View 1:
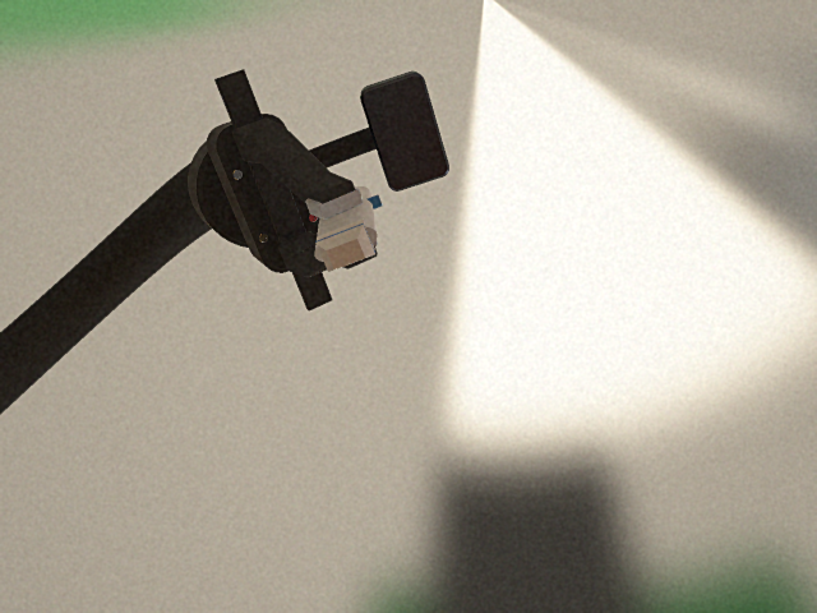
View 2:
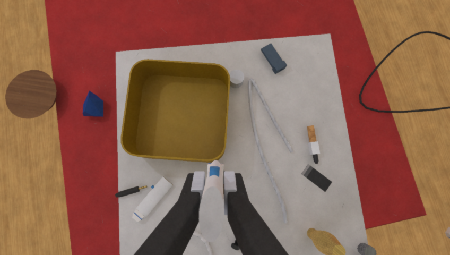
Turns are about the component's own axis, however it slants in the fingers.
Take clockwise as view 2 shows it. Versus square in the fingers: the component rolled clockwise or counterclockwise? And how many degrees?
Clockwise, 3 degrees

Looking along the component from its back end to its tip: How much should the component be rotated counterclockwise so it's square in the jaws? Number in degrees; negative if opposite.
3
